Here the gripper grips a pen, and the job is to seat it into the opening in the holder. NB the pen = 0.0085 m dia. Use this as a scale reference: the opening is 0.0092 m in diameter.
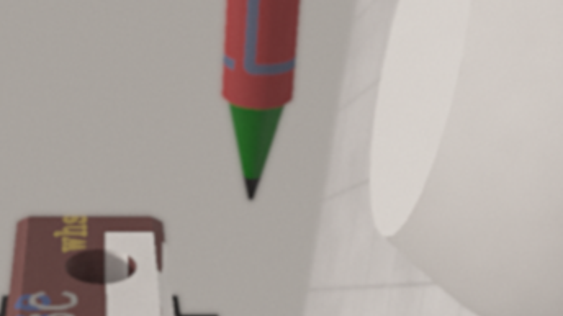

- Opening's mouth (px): (100, 266)
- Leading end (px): (250, 199)
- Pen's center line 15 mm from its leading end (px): (257, 84)
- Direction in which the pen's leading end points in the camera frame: [0.00, 0.90, 0.44]
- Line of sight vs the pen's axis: 64.6°
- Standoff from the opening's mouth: 9.9 mm
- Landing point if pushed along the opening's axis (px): (246, 270)
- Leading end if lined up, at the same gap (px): (101, 196)
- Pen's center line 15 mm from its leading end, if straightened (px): (257, 85)
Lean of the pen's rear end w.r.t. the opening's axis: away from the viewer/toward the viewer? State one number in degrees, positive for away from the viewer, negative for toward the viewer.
0.8
